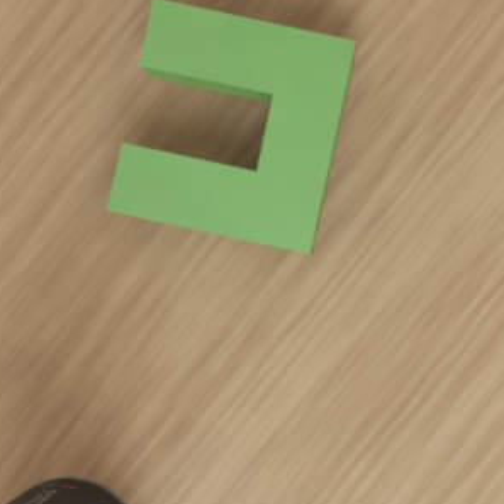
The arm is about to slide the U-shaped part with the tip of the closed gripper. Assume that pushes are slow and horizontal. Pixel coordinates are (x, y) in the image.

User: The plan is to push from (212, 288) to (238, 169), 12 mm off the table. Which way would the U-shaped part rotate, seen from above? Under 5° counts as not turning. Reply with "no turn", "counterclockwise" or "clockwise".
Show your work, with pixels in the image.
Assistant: In the image, it goes mostly up.
The center of mass is at (245, 132).
The push's line passes through the center of mass.
Pushing up, through the center of mass, slides it with almost no turn.
Answer: no turn
